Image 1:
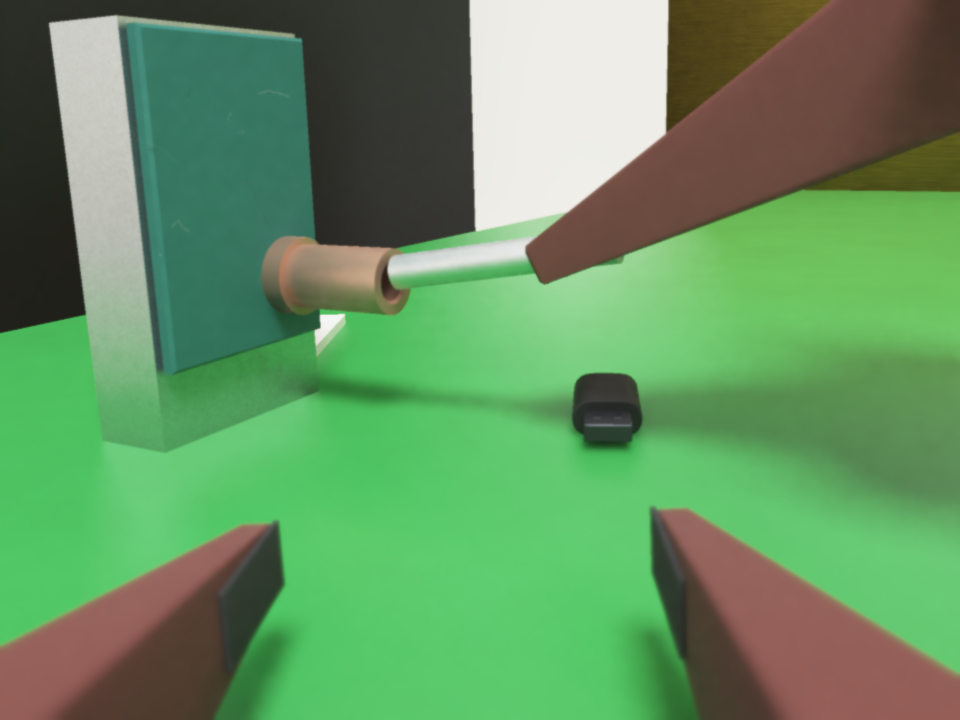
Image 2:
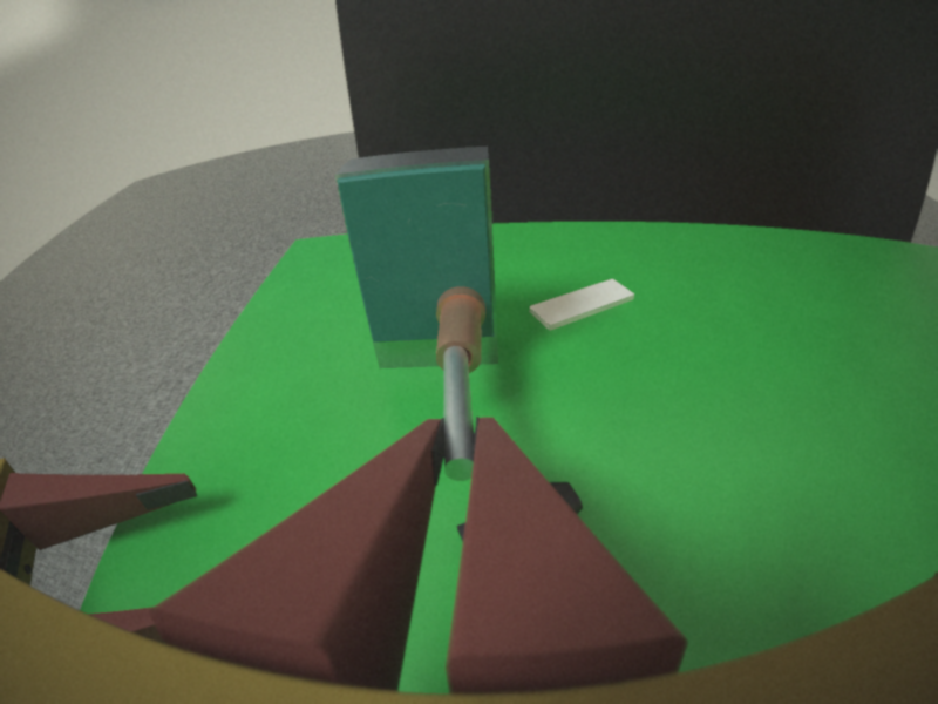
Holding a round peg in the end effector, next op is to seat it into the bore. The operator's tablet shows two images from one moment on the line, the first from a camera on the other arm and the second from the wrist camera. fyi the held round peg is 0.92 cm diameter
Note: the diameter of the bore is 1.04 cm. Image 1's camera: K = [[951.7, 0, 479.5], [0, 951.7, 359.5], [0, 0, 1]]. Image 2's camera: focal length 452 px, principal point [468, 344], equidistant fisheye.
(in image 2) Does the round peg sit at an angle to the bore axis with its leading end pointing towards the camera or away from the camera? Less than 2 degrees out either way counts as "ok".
Away
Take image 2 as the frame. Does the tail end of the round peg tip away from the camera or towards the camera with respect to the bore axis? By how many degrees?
9 degrees towards
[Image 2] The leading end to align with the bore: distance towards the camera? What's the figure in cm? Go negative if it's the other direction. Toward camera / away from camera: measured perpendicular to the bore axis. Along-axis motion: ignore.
-0.27
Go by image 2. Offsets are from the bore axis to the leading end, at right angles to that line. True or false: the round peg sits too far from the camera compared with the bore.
False
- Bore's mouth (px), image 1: [393, 282]
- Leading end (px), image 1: [397, 272]
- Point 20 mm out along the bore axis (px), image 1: [457, 286]
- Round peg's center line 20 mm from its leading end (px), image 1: [463, 264]
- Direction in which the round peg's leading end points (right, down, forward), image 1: [-0.90, 0.07, 0.44]
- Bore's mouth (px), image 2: [458, 358]
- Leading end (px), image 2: [455, 356]
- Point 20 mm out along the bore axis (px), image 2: [456, 393]
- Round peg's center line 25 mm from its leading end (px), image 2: [457, 393]
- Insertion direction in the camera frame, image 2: [0.02, -0.62, 0.78]
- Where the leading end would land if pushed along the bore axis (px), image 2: [455, 353]
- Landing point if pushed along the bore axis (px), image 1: [391, 272]
